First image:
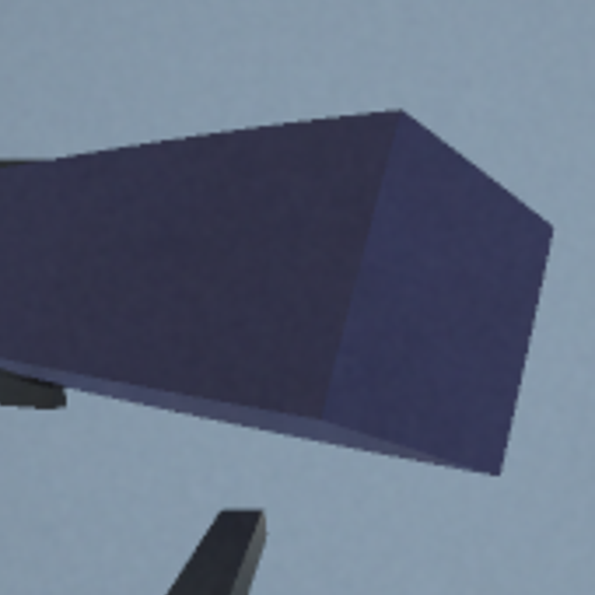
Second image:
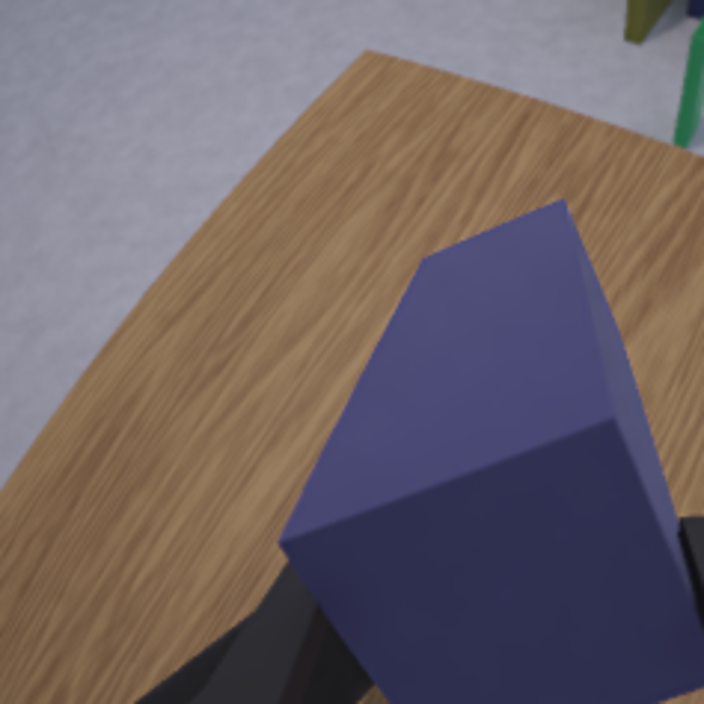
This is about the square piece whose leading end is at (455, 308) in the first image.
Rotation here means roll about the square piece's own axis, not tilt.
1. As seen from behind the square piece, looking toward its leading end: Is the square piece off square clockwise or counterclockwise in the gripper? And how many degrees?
counterclockwise, 23 degrees

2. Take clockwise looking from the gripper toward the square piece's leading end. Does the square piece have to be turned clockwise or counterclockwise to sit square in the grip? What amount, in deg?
clockwise, 23 degrees
